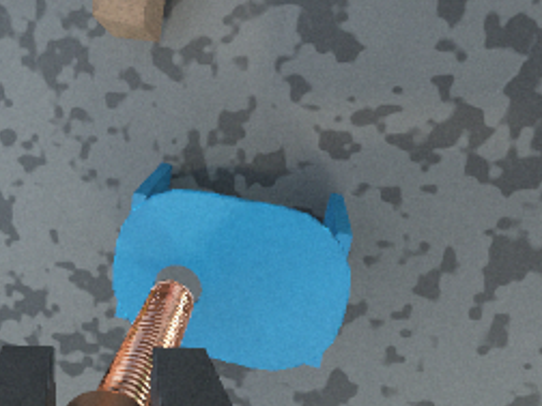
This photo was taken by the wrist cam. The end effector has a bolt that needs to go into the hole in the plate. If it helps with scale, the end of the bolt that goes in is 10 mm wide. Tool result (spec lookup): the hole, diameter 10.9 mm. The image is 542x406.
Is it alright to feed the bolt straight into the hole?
Yes. It's lined up and straight, so slide it straight in.

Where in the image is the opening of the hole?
(177, 287)

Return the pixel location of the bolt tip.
(171, 300)

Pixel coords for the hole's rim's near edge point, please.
(186, 267)

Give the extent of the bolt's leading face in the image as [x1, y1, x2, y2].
[149, 279, 193, 320]

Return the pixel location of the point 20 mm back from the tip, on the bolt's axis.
(153, 340)

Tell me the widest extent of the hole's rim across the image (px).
49

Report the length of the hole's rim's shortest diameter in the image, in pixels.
43

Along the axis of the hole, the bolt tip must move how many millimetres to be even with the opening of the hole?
8.2 mm

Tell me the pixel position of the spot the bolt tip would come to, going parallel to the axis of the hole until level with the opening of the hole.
(177, 286)

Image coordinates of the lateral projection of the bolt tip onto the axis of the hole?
(171, 301)

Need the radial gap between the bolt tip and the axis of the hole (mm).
0.3
